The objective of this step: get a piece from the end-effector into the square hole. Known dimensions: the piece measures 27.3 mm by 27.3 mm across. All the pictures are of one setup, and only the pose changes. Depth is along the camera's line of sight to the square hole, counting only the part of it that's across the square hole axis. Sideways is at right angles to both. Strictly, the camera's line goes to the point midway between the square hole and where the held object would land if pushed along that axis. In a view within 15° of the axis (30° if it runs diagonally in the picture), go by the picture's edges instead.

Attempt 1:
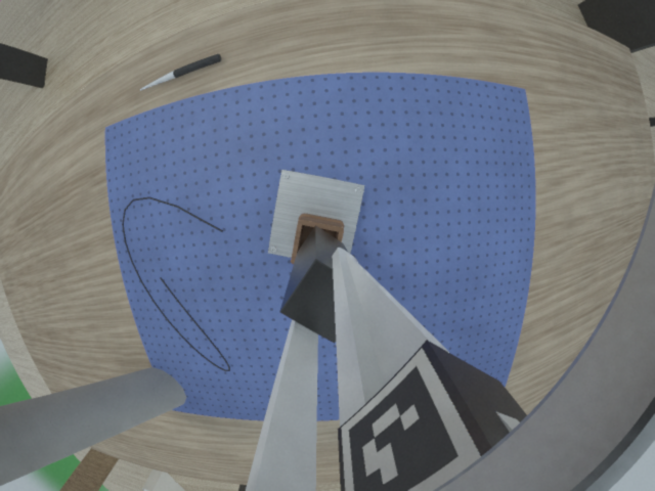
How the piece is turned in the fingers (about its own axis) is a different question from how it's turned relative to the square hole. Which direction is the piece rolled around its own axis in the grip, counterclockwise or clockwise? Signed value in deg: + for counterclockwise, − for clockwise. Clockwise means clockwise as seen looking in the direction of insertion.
0
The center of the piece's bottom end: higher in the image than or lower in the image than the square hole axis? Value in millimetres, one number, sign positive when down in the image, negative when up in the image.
0
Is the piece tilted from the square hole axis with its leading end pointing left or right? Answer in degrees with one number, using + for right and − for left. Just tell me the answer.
-2
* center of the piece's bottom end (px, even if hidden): (320, 247)

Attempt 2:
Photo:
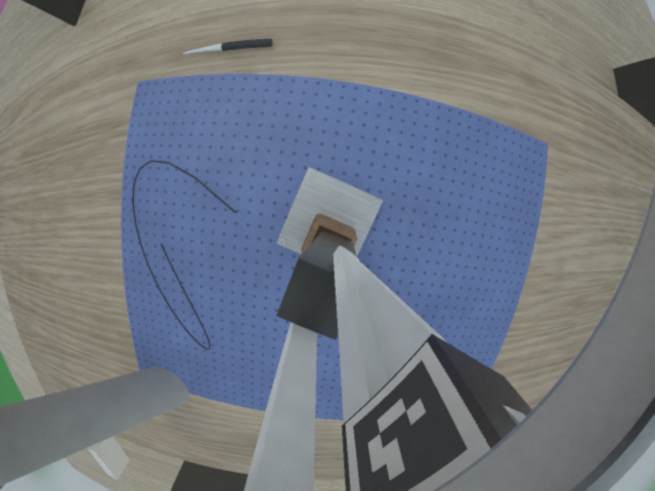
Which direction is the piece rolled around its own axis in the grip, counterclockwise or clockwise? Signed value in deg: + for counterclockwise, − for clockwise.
12
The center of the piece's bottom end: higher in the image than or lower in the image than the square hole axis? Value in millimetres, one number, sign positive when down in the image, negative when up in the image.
1
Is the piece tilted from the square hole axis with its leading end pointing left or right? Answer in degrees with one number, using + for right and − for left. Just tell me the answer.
4
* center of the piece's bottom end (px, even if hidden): (332, 252)

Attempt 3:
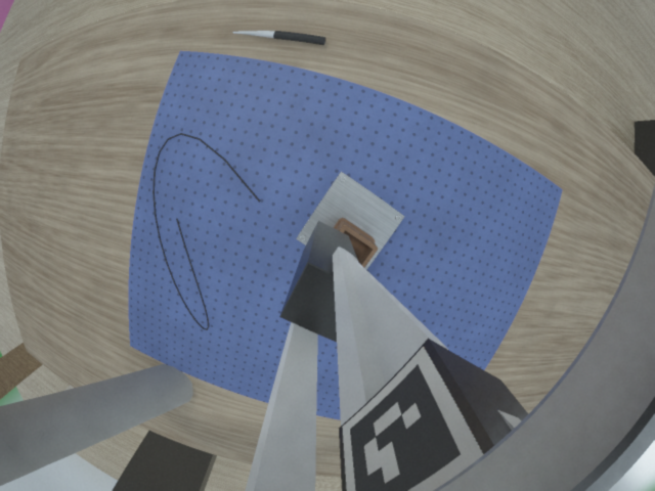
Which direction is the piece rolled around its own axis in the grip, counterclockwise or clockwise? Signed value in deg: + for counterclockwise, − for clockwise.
7
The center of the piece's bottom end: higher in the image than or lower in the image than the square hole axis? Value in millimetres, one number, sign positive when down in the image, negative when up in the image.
-14
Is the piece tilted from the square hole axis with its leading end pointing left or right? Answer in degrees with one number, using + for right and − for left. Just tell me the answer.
0
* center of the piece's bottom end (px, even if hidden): (325, 242)

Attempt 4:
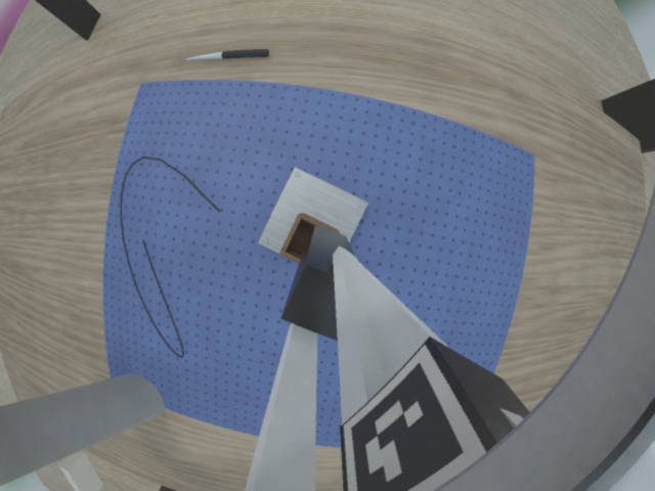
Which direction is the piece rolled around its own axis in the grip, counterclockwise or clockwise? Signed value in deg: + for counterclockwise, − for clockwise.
10
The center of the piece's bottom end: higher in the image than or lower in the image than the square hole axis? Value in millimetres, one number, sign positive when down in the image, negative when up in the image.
1
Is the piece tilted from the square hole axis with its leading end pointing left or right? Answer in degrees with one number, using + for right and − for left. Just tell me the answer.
1
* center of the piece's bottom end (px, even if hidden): (324, 244)

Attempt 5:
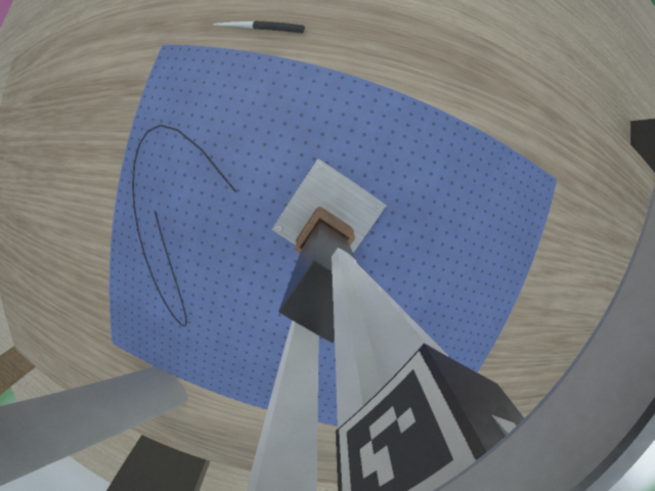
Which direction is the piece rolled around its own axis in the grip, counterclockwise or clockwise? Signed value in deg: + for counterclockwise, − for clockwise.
0
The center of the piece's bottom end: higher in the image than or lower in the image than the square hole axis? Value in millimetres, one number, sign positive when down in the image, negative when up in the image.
0
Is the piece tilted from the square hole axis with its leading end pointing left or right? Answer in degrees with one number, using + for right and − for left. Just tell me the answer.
0
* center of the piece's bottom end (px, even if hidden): (324, 244)

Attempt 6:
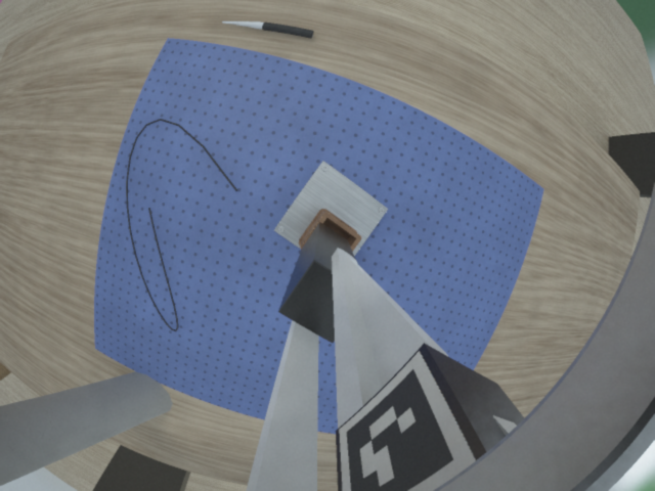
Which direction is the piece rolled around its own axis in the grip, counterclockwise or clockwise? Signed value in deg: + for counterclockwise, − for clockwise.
0
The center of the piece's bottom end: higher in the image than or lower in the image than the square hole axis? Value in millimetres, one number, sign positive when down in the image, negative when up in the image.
0
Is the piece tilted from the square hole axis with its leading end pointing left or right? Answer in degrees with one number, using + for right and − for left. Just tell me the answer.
5
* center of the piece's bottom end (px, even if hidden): (324, 244)

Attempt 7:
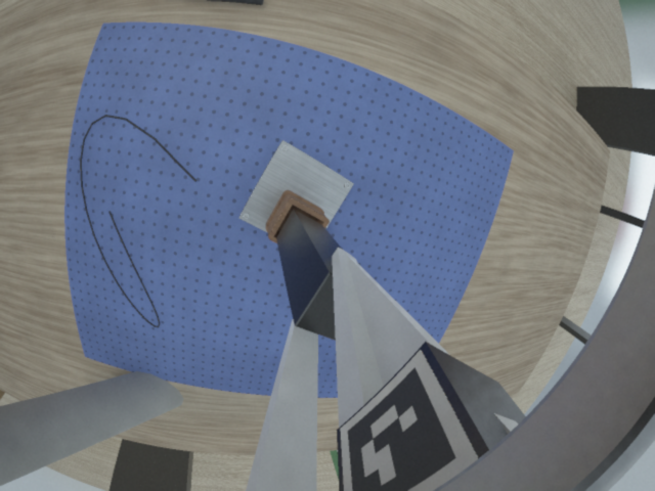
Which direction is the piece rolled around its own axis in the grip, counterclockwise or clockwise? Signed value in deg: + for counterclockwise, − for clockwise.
3
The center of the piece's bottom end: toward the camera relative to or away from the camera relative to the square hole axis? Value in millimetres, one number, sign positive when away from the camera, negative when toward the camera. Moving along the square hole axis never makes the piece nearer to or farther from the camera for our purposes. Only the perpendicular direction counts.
-1
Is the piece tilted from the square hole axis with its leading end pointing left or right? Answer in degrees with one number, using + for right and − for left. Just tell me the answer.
0
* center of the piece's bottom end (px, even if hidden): (299, 231)
